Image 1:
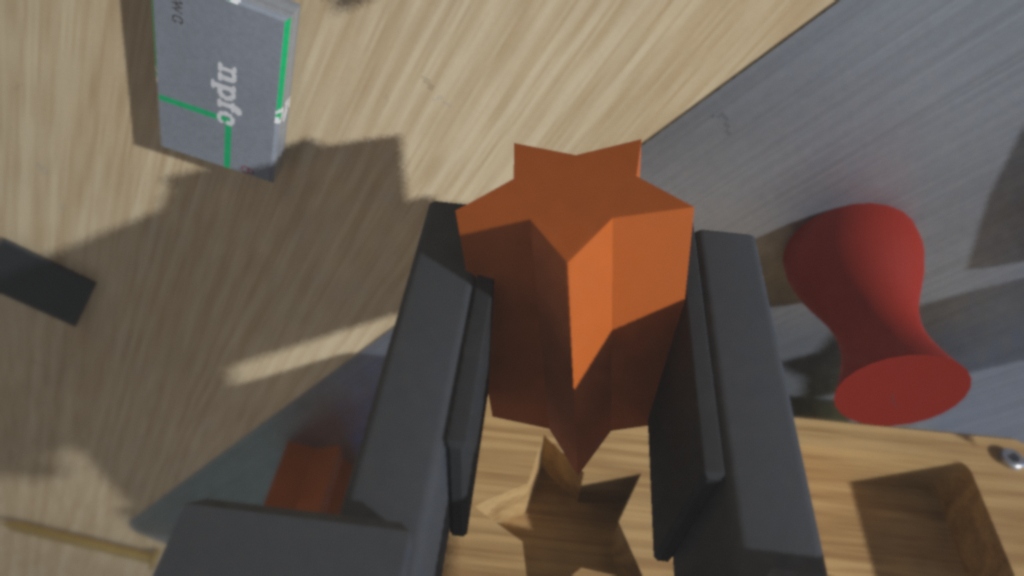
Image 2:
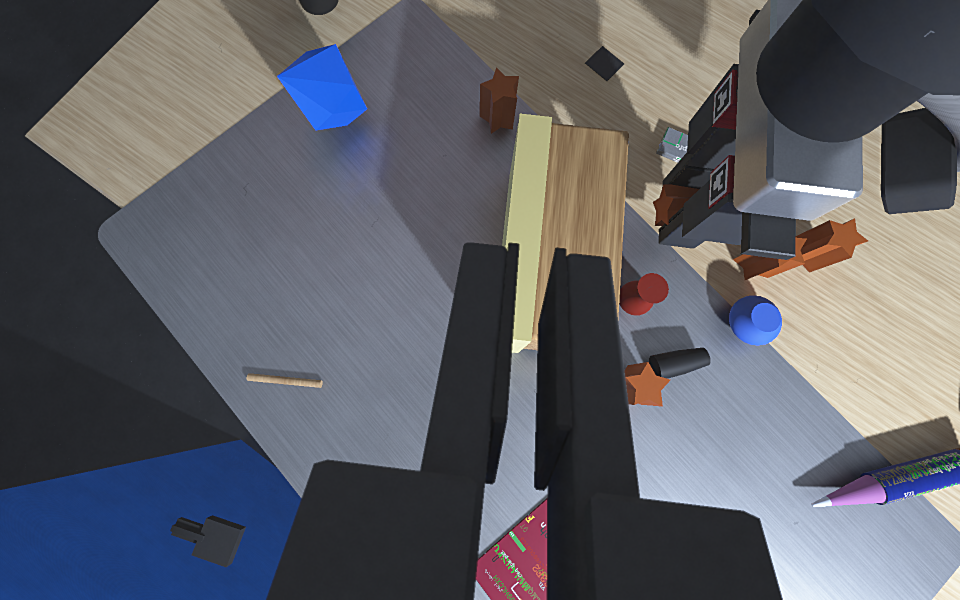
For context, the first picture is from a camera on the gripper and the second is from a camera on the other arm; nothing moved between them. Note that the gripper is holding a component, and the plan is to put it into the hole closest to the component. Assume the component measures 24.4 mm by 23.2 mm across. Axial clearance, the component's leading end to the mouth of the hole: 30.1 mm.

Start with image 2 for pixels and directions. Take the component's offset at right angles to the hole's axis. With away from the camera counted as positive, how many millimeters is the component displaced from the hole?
3.8 mm

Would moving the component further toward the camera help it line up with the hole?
Yes

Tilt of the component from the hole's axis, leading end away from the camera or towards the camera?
Towards

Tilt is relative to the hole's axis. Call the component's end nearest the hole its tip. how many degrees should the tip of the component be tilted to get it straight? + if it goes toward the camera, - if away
-8°

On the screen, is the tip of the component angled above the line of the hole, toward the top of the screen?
No

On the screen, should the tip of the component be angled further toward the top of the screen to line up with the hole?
Yes

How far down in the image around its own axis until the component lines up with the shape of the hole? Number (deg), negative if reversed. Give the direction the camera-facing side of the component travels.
-18

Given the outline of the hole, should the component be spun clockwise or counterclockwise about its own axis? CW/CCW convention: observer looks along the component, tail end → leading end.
Clockwise

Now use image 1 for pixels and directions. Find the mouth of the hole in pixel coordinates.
[566, 516]

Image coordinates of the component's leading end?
[581, 396]

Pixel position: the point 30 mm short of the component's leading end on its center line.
[574, 222]

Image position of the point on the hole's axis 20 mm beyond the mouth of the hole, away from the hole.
[578, 457]

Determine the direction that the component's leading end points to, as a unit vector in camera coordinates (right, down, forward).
[0.09, 0.76, 0.65]

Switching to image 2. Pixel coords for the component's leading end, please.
[662, 207]

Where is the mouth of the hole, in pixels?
[611, 199]

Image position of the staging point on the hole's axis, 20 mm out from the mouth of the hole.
[646, 203]

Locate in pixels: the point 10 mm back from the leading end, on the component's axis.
[678, 207]

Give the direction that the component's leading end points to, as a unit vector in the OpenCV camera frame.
[-0.99, 0.00, -0.11]

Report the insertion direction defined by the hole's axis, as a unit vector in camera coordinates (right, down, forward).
[-0.99, -0.11, 0.01]

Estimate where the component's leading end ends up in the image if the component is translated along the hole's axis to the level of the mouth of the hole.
[609, 201]

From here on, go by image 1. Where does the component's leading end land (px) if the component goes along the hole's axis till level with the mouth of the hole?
[563, 494]
